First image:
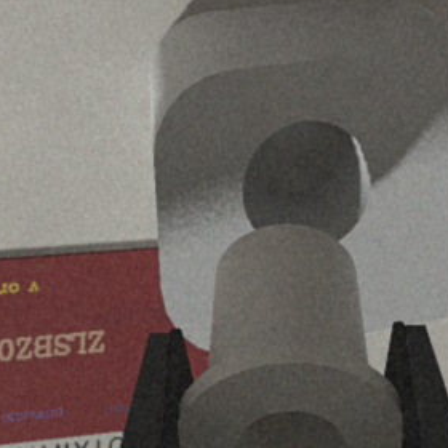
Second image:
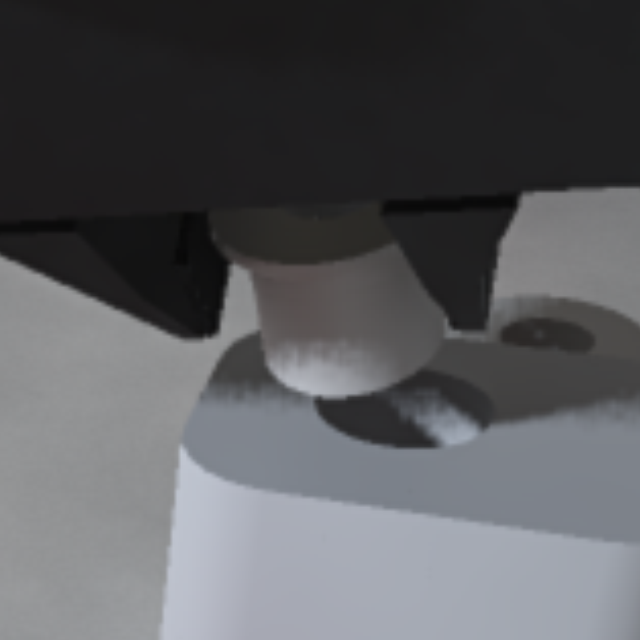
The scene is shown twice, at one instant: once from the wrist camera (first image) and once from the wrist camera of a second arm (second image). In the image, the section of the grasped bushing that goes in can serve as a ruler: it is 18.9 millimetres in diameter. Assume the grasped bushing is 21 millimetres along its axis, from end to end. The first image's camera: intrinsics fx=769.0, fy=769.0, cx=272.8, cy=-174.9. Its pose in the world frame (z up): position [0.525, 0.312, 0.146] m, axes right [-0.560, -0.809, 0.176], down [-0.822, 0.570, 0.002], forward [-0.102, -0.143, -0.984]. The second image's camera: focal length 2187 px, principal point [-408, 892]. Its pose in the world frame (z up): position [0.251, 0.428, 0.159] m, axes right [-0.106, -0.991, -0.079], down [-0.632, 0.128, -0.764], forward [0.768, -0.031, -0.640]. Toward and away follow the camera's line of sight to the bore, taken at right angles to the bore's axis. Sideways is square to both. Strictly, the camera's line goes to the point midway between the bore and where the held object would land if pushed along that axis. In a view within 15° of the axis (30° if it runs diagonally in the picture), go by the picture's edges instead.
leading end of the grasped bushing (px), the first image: [285, 280]
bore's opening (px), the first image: [307, 186]
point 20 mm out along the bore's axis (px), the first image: [343, 262]
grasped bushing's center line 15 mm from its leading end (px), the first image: [289, 395]
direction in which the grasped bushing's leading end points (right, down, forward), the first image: [-0.01, -0.31, 0.95]
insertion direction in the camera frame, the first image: [-0.18, 0.00, 0.98]
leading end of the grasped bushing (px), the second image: [354, 335]
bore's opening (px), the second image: [404, 406]
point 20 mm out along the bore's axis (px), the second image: [433, 237]
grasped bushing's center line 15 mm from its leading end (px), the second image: [339, 225]
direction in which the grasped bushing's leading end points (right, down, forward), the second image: [0.36, 0.58, 0.74]
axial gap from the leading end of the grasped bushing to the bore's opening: 10.9 mm
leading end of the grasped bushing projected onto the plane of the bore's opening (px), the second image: [340, 426]
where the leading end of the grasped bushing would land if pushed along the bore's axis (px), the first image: [271, 236]
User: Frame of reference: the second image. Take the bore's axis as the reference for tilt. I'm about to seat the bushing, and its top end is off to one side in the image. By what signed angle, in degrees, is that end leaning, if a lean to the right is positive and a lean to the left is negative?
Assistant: -12°
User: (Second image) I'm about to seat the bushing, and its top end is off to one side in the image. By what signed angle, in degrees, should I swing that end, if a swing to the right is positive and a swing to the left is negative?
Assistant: 12°
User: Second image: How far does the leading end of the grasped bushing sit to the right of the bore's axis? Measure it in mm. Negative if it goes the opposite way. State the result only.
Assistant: -6.5
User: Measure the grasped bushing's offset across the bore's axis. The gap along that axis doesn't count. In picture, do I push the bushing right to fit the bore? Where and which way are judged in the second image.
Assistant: Yes
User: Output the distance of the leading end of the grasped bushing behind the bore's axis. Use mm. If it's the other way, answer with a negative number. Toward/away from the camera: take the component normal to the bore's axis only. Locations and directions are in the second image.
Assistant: -5.9
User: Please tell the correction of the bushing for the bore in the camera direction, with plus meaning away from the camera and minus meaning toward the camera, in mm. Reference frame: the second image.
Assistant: +5.9 mm
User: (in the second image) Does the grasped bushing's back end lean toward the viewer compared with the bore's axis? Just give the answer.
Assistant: yes
